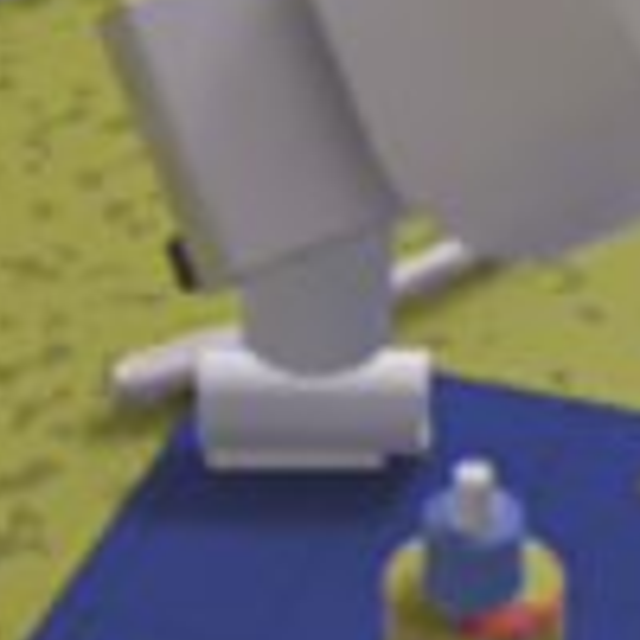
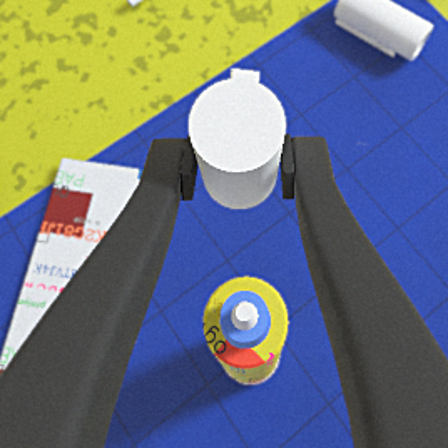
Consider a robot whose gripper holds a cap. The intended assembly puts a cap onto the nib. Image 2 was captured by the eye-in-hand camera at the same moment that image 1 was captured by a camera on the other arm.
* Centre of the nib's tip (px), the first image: [473, 472]
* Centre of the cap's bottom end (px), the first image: [313, 331]
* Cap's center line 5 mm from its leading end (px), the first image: [315, 296]
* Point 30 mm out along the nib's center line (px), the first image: [473, 232]
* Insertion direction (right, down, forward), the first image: [0.04, 0.80, 0.60]
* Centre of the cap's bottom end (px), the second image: [239, 171]
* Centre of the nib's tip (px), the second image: [244, 312]
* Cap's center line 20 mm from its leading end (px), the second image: [238, 149]
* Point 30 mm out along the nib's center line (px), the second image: [240, 288]
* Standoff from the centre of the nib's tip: 1.7 mm
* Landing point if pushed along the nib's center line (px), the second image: [240, 174]
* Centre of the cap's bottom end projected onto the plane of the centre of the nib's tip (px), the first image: [314, 343]
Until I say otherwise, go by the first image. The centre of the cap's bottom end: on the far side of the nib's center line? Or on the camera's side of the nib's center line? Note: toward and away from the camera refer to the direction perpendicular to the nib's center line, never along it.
Far side
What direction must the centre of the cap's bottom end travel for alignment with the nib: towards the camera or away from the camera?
Towards
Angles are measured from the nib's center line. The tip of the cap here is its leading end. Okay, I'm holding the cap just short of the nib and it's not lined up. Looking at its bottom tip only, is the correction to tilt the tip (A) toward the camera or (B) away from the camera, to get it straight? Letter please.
A
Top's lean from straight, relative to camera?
4° toward the camera.
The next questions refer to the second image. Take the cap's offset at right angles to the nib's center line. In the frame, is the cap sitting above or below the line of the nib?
Above
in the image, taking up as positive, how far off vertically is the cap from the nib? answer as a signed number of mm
+29.9 mm
